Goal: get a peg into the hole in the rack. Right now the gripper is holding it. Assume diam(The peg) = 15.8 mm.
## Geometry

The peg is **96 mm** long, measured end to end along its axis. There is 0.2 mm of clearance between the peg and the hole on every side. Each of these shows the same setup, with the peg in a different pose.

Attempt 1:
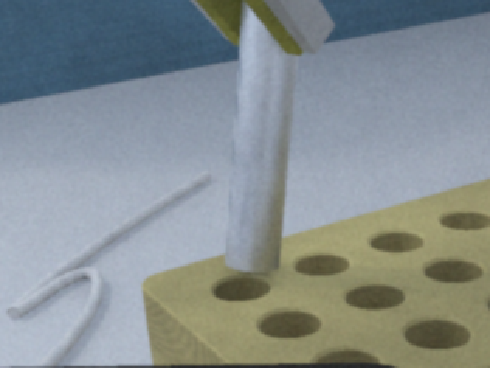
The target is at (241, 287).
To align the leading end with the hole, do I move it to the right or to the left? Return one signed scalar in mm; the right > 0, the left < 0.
-3.5
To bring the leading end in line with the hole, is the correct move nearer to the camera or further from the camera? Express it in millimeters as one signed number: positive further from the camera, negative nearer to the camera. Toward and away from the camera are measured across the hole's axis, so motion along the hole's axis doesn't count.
-9.7
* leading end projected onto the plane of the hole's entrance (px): (252, 272)

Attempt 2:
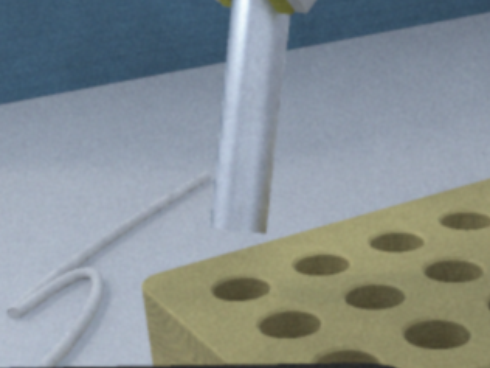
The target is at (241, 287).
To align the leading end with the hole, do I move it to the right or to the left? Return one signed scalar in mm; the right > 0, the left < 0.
-0.3
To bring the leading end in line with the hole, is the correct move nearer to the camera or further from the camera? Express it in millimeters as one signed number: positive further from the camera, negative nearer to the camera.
-2.4
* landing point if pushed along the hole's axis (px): (242, 283)

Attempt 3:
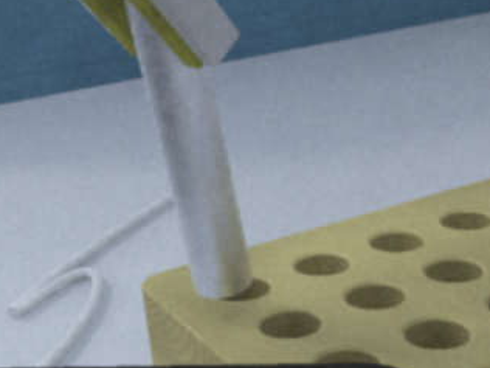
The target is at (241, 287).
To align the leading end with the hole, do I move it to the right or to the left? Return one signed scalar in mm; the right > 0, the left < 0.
+4.8
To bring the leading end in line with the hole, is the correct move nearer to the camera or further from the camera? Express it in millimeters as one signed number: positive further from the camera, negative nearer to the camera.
+12.4
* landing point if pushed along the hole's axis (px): (226, 308)

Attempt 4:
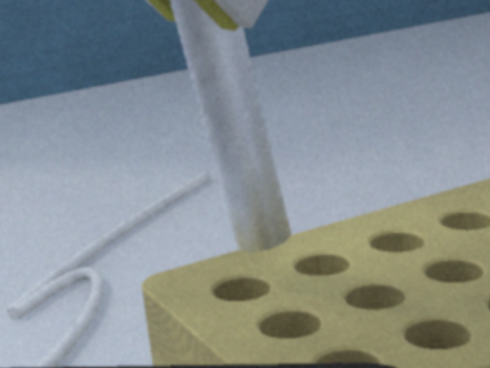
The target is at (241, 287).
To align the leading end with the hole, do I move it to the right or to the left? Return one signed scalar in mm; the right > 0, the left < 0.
-7.3
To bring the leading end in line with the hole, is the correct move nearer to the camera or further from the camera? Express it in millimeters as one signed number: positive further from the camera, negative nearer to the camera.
-5.7
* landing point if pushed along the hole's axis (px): (266, 276)

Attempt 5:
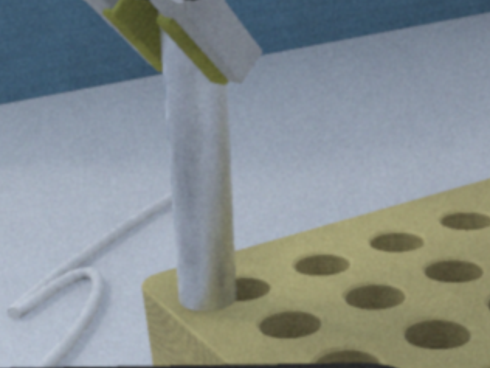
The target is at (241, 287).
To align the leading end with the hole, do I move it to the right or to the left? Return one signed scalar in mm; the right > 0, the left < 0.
+9.7
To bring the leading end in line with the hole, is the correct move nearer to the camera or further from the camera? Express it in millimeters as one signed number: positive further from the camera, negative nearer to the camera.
+7.4
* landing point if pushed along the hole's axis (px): (208, 302)

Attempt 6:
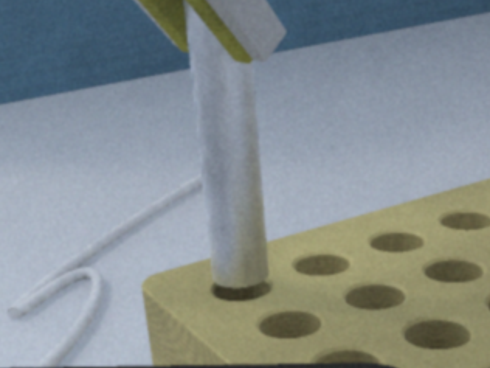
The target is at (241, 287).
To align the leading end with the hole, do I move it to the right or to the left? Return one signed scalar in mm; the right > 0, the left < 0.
0.0
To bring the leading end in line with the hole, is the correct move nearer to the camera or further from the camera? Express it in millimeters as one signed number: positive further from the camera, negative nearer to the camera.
0.0
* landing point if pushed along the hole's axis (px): (241, 287)
